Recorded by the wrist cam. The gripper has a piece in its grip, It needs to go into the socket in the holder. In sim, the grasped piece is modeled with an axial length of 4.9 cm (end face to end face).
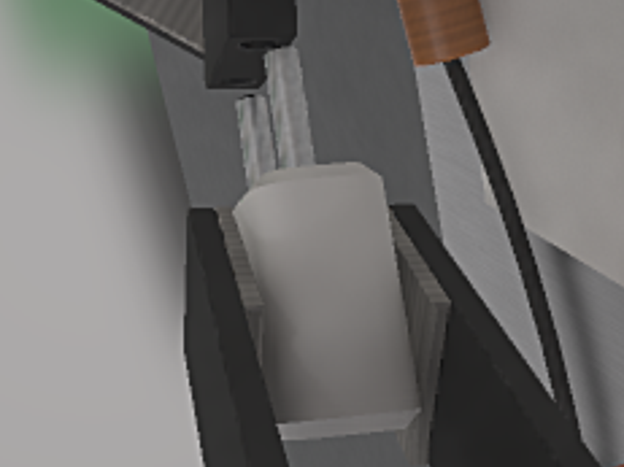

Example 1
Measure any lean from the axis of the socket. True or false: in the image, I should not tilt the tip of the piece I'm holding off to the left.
True
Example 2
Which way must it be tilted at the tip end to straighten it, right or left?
right
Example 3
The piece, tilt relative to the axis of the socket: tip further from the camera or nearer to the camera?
Further
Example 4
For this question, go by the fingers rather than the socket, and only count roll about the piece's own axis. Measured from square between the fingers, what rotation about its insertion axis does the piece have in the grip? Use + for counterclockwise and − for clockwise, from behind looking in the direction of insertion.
-3°
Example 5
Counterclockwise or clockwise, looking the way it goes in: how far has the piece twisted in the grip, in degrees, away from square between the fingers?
clockwise, 3 degrees
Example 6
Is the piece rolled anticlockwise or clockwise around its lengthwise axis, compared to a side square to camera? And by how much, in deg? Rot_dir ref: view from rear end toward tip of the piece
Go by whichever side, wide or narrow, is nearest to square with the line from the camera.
Clockwise, 15°
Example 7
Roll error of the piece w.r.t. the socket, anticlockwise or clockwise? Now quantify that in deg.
Clockwise, 3°
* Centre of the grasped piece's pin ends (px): (264, 75)
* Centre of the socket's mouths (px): (247, 65)
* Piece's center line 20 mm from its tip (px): (285, 217)
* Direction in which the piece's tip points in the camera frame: [-0.10, -0.97, 0.21]
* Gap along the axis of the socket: 1.3 mm
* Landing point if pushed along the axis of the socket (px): (264, 66)
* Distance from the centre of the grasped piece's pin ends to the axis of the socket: 2.5 mm
